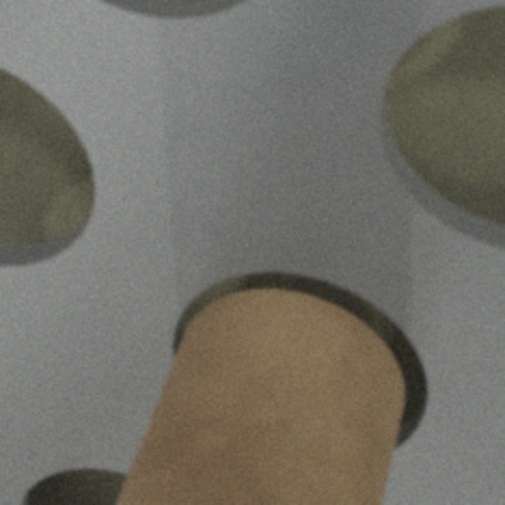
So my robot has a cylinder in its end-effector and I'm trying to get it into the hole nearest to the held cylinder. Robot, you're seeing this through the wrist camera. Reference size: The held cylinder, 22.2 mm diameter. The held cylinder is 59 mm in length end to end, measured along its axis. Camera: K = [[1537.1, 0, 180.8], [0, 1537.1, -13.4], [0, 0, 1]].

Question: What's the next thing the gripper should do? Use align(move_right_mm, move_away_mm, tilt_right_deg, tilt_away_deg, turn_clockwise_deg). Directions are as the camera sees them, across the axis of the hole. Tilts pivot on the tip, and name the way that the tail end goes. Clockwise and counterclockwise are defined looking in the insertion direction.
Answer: align(0.5, -0.7, 0, 0, 0)
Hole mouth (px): (297, 372)
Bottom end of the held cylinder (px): (291, 377)
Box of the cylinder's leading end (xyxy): [182, 289, 404, 459]
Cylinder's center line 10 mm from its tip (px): (266, 455)
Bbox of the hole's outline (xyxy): [173, 272, 427, 466]
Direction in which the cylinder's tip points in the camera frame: [0.28, -0.51, 0.82]
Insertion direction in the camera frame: [0.28, -0.51, 0.81]
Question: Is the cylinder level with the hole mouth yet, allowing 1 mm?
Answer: Yes
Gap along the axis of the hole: 0 mm
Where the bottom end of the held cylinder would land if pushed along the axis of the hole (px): (291, 376)
